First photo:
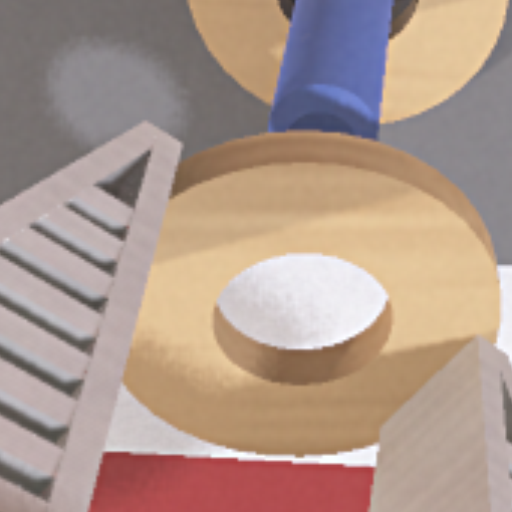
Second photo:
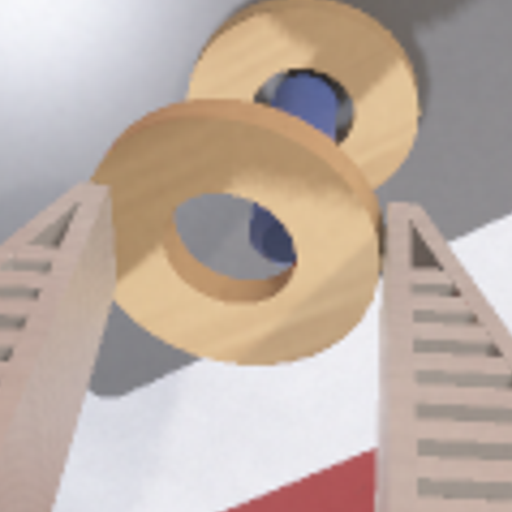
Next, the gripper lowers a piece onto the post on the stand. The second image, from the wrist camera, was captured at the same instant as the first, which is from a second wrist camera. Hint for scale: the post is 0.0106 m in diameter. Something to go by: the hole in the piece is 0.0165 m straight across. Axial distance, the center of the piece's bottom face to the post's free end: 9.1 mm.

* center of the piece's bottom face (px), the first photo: (302, 286)
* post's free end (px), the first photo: (321, 143)
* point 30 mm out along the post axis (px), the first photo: (288, 341)
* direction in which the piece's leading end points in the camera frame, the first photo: [-0.10, -0.63, 0.77]
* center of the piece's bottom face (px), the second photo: (239, 227)
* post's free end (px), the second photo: (286, 242)
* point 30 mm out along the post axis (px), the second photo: (265, 402)
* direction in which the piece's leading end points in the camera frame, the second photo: [0.14, -0.54, 0.83]
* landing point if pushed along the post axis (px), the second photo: (247, 186)
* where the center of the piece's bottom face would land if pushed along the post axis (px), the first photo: (311, 231)

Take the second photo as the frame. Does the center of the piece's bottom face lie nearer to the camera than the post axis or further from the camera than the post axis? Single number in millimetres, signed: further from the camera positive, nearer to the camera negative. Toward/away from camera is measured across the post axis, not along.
-8

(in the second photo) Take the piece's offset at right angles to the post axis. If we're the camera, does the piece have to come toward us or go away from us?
away from us

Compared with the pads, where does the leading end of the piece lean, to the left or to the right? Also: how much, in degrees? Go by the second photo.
8 degrees right

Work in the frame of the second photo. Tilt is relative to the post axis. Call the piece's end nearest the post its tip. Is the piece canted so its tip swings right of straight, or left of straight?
Right

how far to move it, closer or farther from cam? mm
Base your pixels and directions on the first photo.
closer, 10 mm

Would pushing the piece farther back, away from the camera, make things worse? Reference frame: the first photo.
Yes
